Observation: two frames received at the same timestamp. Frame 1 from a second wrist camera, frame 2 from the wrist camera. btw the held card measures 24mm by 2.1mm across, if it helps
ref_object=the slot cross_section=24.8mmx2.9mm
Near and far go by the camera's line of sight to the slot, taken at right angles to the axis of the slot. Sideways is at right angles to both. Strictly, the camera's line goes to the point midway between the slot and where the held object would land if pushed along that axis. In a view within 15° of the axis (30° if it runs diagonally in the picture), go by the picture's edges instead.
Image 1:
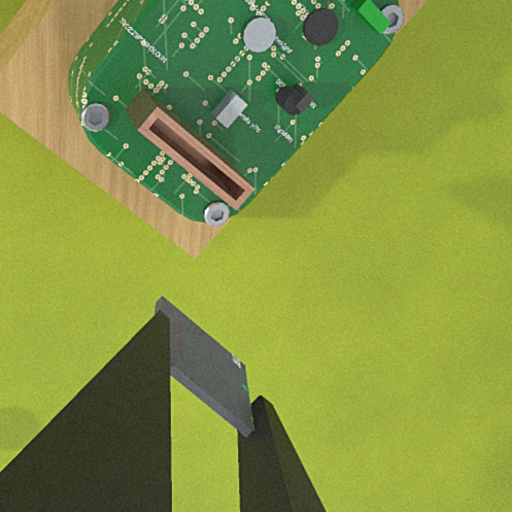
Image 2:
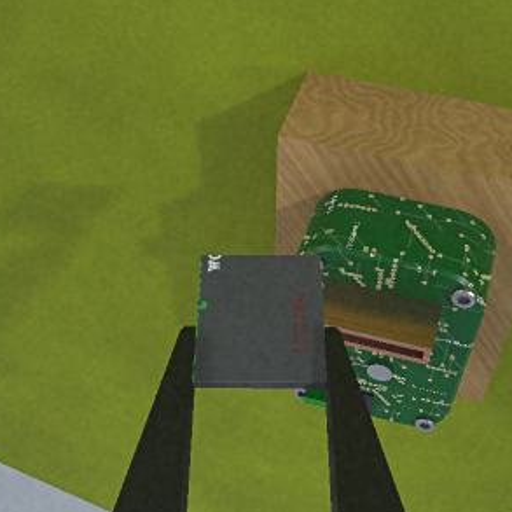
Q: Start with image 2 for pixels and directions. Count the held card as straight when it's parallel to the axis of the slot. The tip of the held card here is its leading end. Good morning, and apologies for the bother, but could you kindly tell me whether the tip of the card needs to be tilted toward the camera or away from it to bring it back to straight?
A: Toward

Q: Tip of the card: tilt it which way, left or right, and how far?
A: 17° to the right

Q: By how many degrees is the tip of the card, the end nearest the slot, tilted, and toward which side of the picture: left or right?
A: 17° to the left

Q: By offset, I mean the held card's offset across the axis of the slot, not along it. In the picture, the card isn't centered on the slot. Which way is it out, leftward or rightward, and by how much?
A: Leftward, 28 mm

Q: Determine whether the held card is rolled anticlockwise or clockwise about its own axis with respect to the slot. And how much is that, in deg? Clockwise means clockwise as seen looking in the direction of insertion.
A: 0 degrees

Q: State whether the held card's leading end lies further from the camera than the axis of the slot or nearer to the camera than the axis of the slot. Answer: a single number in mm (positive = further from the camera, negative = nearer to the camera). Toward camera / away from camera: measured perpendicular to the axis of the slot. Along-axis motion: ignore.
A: -23

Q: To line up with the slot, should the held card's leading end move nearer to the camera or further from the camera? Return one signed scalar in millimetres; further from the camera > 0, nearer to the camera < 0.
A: 23
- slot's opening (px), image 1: [198, 160]
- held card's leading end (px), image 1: [201, 333]
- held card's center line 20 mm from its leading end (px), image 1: [201, 369]
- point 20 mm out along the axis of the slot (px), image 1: [225, 197]
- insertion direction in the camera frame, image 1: [-0.21, -0.51, 0.83]
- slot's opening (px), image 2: [369, 342]
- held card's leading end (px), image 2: [260, 258]
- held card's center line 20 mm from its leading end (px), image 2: [260, 333]
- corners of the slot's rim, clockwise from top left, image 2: [317, 326], [424, 352], [422, 359], [317, 334]
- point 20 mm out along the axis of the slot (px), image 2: [349, 413]
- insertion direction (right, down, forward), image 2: [0.30, -0.77, 0.57]
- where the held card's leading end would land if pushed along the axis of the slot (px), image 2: [270, 235]
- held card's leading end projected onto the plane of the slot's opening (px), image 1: [193, 318]
